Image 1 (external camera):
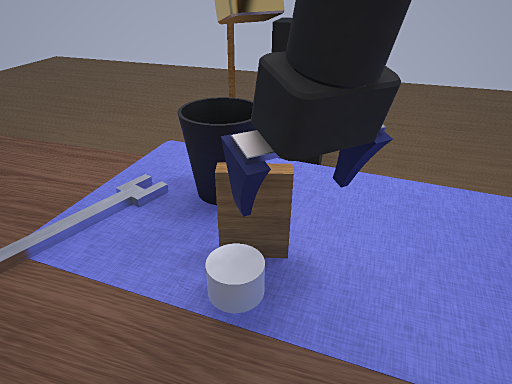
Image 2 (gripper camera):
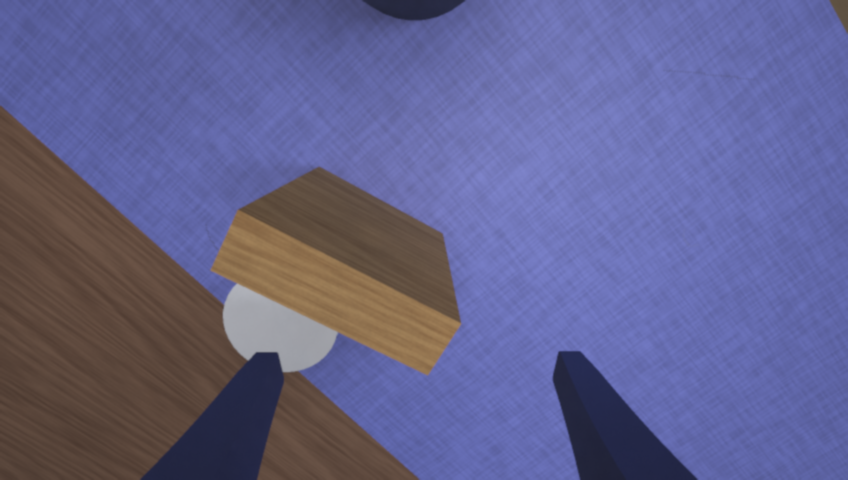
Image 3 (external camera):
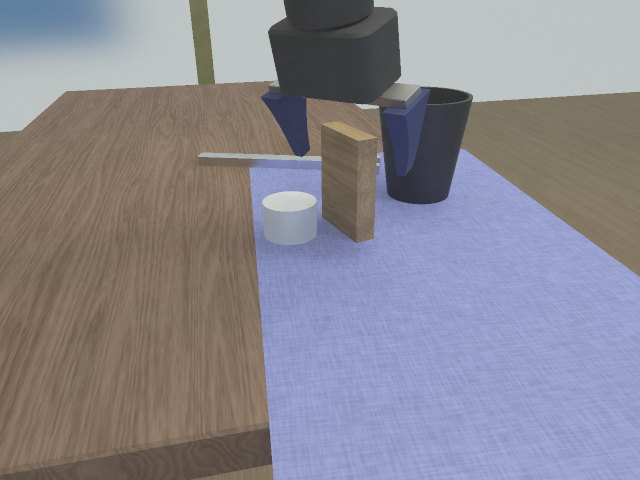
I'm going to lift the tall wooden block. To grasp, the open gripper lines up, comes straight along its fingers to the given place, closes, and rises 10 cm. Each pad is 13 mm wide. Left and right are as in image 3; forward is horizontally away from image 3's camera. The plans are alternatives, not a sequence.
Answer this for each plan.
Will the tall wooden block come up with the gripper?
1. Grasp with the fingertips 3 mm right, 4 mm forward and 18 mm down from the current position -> No.
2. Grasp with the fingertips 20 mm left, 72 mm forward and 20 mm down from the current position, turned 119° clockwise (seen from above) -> No.
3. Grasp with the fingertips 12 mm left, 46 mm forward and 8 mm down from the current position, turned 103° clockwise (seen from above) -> Yes.
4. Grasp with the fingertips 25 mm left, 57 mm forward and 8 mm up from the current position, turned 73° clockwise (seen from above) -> No.
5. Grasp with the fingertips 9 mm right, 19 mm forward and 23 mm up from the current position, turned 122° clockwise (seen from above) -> No.
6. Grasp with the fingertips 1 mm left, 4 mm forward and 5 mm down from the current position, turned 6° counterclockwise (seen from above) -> No.
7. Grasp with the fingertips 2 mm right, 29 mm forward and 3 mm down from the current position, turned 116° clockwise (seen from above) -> Yes.
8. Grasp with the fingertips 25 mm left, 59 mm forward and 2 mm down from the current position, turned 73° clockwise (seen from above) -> No.
